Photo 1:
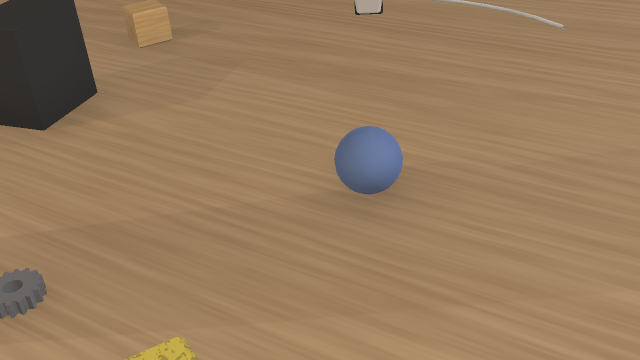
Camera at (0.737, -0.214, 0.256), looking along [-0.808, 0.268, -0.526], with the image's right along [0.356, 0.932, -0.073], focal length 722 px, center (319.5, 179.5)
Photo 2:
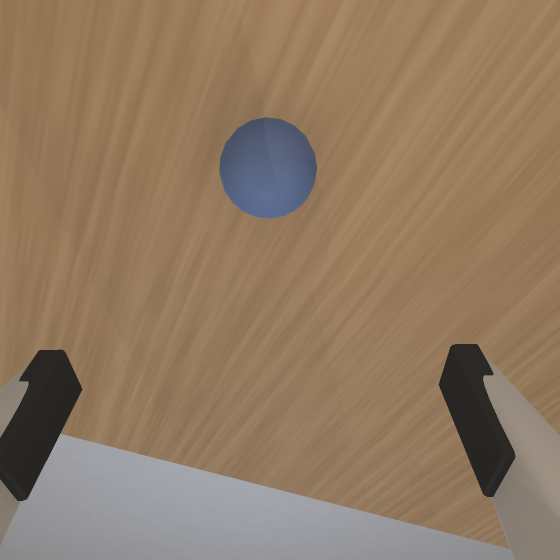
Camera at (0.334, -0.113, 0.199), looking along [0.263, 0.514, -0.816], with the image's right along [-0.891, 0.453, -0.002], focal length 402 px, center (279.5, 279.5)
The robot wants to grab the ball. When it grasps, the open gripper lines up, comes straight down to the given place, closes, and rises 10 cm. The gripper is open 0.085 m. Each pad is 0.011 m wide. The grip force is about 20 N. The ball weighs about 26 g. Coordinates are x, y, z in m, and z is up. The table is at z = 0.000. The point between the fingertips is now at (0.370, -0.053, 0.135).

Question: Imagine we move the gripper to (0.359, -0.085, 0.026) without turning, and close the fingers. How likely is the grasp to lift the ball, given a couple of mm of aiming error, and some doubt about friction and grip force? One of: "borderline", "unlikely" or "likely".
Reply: unlikely

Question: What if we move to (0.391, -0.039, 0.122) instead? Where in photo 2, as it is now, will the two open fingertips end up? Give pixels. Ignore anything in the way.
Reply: (74, 388) and (368, 384)

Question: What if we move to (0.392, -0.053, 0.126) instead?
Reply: (27, 369) and (349, 365)
